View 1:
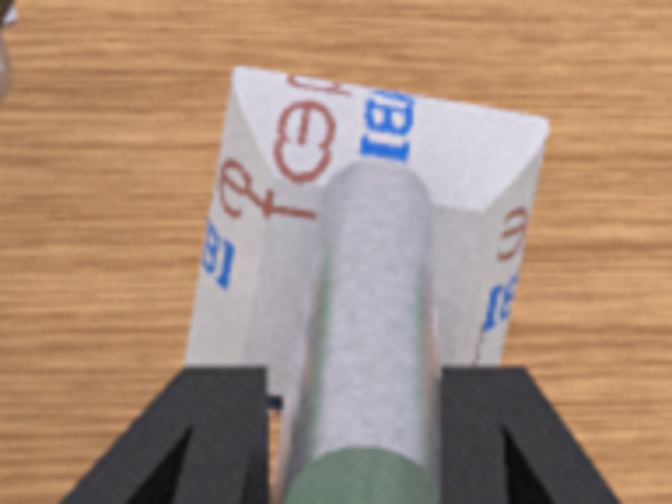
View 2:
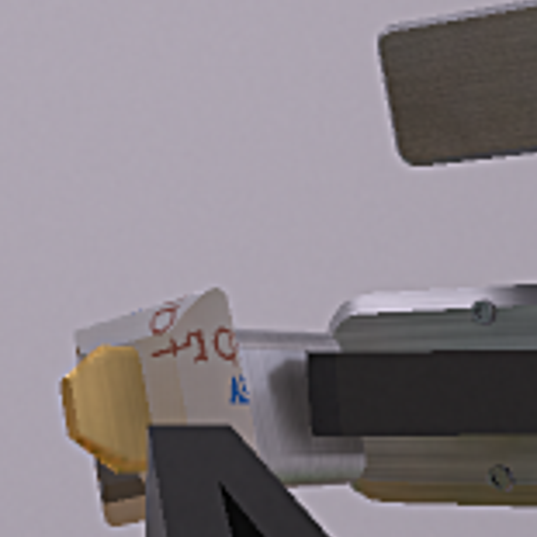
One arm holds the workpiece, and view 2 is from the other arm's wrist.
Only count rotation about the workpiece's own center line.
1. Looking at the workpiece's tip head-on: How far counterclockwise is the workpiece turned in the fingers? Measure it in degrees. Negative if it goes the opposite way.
11
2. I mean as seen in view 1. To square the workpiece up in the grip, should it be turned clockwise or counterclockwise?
counterclockwise
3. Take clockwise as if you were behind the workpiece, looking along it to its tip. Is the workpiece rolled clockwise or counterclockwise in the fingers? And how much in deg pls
11 deg clockwise
